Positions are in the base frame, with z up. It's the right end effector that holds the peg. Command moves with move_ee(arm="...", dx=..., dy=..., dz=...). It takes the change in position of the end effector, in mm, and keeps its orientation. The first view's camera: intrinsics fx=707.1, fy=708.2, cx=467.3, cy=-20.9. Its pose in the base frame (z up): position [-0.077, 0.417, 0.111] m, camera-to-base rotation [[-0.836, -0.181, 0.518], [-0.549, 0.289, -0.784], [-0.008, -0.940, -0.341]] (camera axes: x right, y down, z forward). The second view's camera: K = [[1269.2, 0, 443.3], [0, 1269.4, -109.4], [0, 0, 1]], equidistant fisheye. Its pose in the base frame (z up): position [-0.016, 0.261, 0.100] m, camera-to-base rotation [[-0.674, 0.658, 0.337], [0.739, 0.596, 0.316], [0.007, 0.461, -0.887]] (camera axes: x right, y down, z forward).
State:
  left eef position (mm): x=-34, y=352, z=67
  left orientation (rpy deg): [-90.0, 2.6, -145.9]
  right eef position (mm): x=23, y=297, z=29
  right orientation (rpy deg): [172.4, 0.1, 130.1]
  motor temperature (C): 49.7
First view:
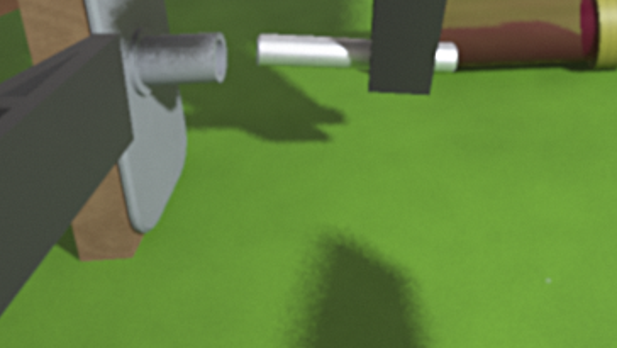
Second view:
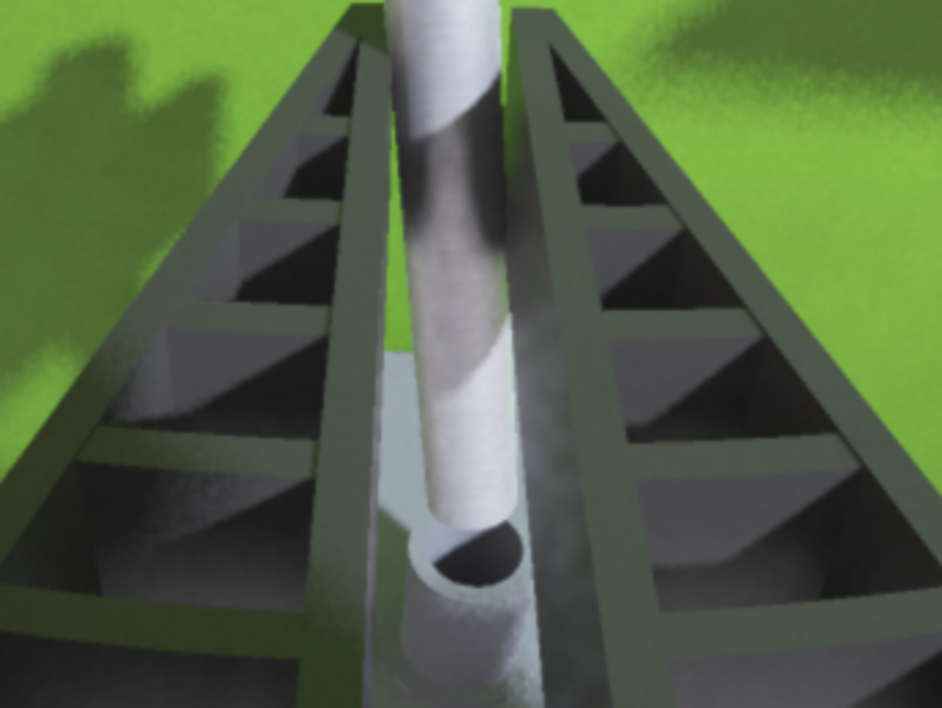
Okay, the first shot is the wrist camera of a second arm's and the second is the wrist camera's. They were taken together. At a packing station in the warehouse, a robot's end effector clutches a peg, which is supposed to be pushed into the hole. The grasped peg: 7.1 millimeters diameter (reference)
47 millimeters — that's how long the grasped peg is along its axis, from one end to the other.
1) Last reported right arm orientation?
[172.4, 0.1, 130.1]

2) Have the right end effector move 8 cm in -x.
move_ee(arm="right", dx=-80, dy=0, dz=0)
